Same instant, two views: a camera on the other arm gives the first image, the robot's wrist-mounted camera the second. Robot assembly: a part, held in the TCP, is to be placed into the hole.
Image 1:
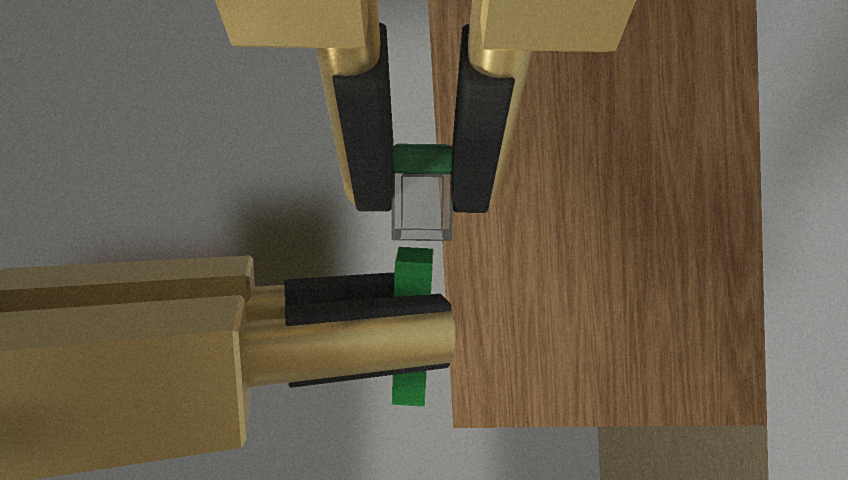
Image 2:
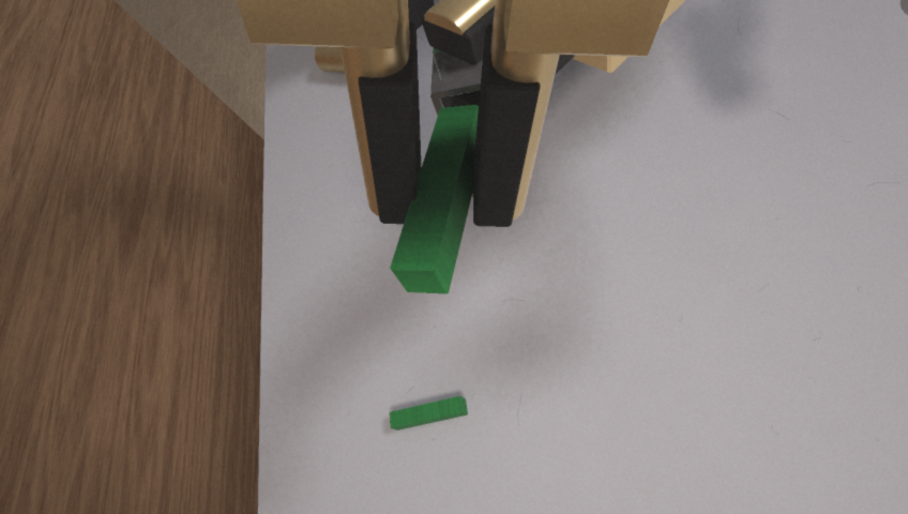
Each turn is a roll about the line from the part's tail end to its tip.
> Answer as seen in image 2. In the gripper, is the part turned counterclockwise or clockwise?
Counterclockwise

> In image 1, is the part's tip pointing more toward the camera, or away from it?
Toward

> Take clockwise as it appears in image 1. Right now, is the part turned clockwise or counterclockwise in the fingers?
Clockwise

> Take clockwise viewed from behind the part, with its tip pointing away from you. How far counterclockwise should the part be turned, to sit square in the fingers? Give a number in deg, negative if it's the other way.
-19
